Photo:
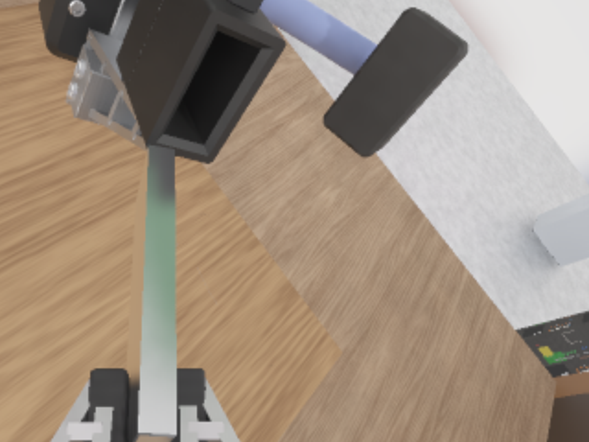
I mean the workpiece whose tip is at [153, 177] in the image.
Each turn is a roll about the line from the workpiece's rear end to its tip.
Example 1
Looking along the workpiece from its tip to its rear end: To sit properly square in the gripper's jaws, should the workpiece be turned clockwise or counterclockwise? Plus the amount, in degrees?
12° clockwise
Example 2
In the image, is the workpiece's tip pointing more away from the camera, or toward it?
away
